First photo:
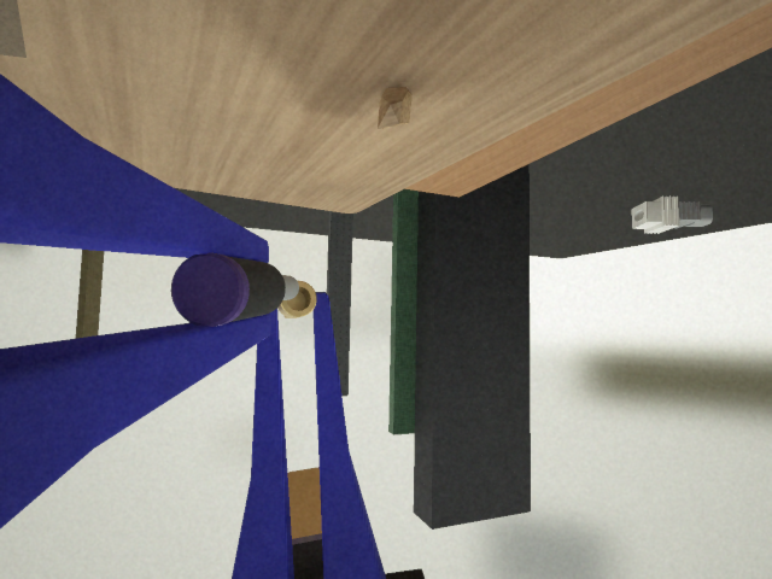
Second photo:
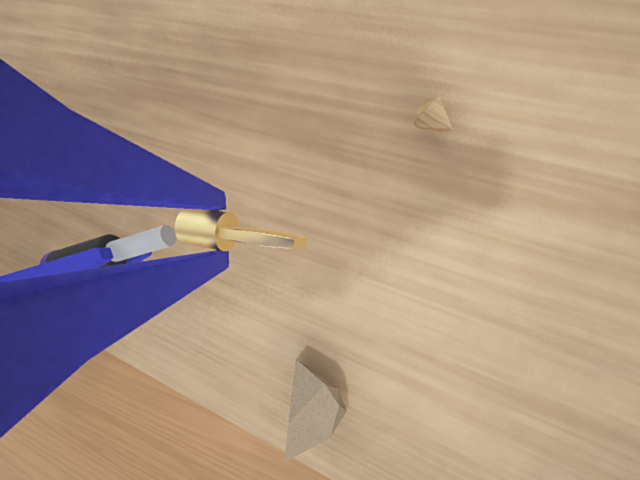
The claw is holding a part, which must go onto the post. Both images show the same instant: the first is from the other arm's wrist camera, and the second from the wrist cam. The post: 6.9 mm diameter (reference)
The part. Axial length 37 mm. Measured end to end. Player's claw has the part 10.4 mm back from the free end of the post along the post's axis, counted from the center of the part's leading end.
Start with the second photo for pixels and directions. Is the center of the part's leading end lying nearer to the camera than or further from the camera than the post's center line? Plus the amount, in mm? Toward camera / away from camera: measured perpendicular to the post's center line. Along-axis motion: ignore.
Nearer, 3 mm

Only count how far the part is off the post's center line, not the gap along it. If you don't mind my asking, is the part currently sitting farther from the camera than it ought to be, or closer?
closer

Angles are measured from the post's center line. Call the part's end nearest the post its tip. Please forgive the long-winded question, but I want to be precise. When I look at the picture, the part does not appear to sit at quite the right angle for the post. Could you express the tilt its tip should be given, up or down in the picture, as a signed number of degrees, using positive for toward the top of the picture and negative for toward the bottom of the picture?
-20°

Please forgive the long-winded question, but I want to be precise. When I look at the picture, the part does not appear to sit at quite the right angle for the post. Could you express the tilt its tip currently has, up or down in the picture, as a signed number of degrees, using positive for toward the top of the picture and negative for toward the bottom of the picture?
+20°

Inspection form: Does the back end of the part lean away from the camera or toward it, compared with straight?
The back end leans 9° toward the camera.

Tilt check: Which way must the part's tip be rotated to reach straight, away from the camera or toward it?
The tip must be rotated 9° toward the camera.
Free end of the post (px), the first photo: (286, 287)
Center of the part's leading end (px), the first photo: (298, 298)
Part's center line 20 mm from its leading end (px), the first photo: (291, 302)
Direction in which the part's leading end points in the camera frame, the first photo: [0.31, -0.09, -0.95]
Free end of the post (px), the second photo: (168, 235)
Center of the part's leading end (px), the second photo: (188, 225)
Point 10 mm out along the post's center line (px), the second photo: (194, 227)
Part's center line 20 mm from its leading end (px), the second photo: (245, 234)
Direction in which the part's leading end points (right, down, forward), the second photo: [-0.92, -0.13, 0.38]
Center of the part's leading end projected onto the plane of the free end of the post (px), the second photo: (160, 234)
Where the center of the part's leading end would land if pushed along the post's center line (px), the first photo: (289, 299)

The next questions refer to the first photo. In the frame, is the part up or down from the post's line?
It's down from the line in the frame.

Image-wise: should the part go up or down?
Up

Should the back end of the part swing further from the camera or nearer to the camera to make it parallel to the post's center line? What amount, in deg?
Nearer, 21°

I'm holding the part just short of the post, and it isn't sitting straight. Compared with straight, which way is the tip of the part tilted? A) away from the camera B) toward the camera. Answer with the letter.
B
